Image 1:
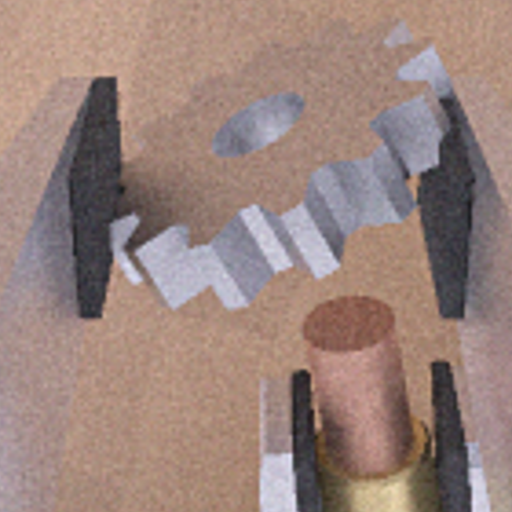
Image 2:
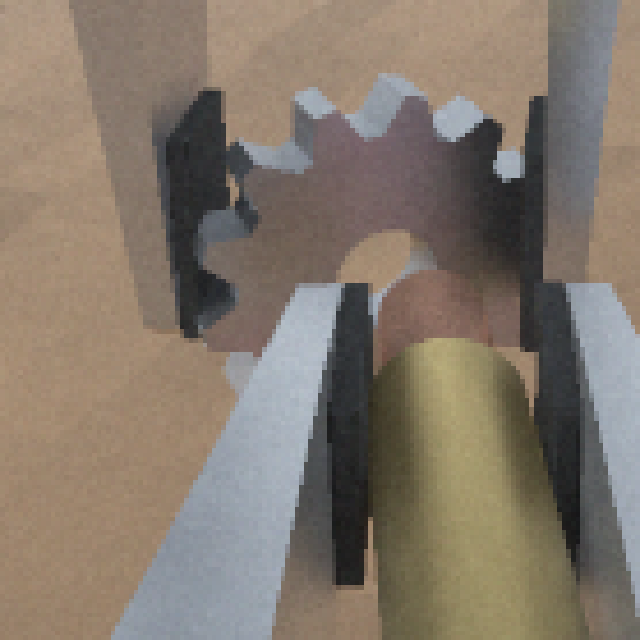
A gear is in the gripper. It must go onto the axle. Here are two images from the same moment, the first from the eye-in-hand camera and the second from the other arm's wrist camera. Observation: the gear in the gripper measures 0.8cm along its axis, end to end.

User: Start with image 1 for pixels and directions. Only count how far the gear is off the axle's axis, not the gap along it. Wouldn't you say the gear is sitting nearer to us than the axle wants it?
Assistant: No
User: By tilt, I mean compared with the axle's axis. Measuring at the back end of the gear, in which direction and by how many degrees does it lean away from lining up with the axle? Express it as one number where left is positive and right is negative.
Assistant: +17°
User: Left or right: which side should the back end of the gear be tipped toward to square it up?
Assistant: Right
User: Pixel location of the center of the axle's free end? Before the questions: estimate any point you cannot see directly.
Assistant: (347, 323)
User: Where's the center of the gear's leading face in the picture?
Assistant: (290, 181)
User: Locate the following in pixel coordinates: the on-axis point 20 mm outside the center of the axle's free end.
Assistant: (319, 170)
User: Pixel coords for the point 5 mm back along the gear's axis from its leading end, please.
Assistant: (269, 145)
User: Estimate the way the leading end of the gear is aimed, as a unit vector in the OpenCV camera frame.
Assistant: [0.47, 0.80, 0.37]
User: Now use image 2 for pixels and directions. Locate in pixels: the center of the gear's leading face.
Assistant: (387, 278)
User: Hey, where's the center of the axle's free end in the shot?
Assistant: (431, 318)
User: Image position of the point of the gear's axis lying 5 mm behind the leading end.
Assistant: (371, 260)
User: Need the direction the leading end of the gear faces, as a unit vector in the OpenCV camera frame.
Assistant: [0.35, 0.40, -0.85]
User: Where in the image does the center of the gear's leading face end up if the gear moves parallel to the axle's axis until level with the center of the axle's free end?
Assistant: (395, 353)
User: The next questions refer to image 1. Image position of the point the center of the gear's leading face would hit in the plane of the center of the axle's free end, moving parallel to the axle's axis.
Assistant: (315, 307)
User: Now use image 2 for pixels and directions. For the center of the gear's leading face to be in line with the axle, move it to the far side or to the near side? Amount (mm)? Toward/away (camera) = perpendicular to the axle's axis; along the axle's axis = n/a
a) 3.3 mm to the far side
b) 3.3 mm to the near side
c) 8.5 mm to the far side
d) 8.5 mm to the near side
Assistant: b
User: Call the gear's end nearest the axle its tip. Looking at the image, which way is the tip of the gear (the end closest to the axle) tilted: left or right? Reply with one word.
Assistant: right
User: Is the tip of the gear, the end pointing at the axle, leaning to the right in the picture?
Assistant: Yes
